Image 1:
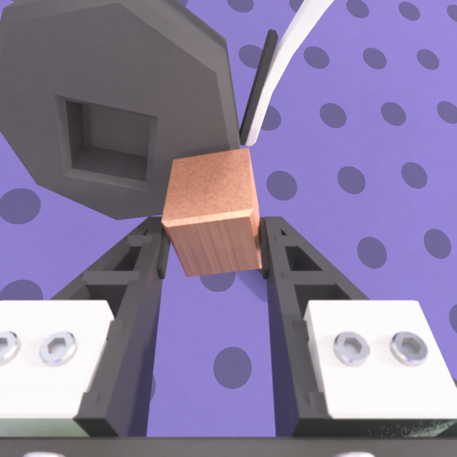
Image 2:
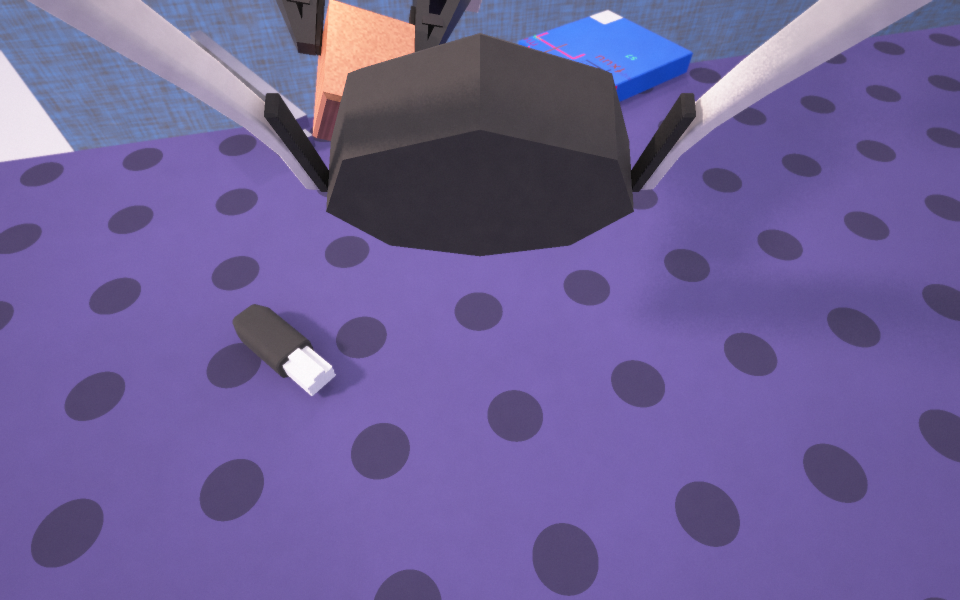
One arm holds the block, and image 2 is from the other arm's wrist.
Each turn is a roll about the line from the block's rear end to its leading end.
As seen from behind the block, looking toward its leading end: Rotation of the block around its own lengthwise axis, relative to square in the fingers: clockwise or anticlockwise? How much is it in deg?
11 degrees anticlockwise
